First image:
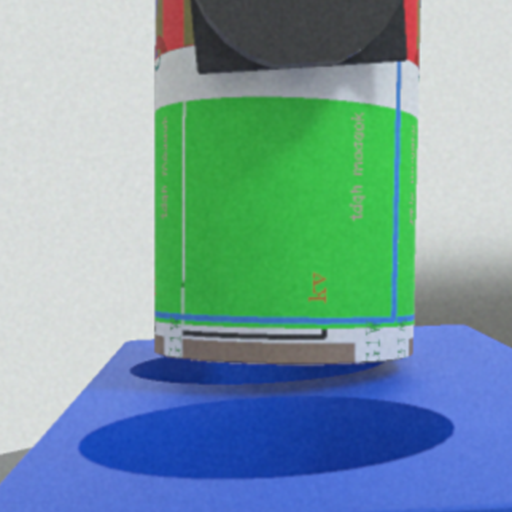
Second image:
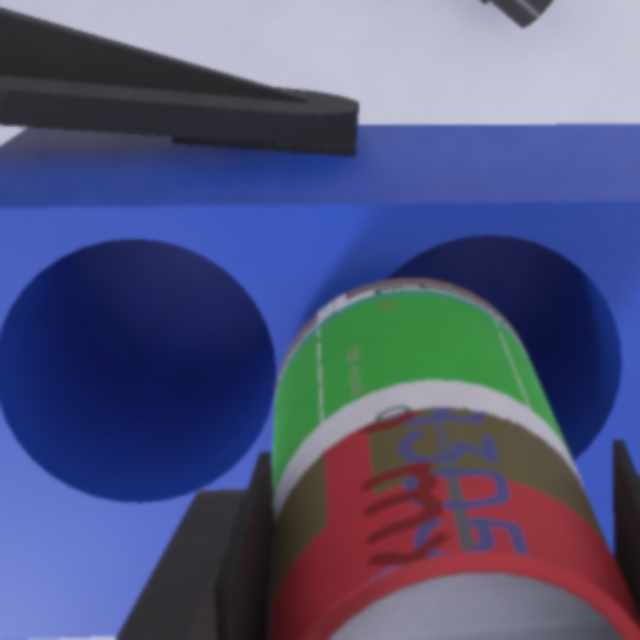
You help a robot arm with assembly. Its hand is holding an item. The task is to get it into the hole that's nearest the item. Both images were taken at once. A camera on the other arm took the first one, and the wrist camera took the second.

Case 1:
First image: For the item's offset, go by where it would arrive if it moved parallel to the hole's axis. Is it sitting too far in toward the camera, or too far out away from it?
Too far in toward the camera
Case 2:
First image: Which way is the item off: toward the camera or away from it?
Toward the camera, 10.6 mm.
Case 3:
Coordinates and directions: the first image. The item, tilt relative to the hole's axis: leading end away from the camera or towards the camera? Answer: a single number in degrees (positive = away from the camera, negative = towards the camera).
-3
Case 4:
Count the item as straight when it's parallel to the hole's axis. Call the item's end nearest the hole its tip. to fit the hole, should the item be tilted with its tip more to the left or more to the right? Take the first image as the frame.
right
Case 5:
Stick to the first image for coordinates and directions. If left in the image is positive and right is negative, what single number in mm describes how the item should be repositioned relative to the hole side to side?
+3.4 mm
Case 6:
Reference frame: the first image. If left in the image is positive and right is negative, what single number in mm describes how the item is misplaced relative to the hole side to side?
-3.4 mm
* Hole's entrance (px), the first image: (259, 362)
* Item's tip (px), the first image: (284, 354)
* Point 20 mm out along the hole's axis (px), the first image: (252, 217)
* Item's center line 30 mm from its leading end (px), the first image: (287, 117)
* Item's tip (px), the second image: (405, 399)
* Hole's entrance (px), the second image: (487, 367)
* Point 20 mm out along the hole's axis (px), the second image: (503, 432)
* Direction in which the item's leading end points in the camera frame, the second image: [-0.12, -0.22, 0.97]
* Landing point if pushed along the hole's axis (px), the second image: (404, 391)
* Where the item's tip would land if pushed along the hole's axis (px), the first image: (285, 373)
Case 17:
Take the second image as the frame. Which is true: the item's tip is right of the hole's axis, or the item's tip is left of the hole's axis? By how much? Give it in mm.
Left, 11.0 mm
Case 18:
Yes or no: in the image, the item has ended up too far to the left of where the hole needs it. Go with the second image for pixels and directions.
Yes
